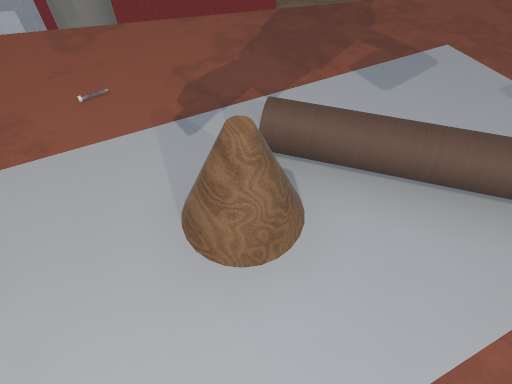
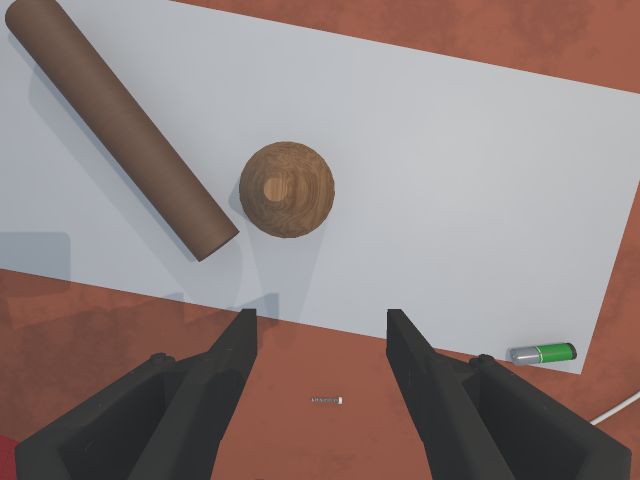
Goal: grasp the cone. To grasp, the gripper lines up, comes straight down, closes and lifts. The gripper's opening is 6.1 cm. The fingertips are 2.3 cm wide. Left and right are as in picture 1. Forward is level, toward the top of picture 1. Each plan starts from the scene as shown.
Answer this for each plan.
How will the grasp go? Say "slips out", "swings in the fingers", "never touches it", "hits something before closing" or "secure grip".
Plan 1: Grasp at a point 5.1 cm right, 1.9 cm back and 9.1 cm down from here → slips out
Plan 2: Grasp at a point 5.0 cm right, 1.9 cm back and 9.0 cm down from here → slips out
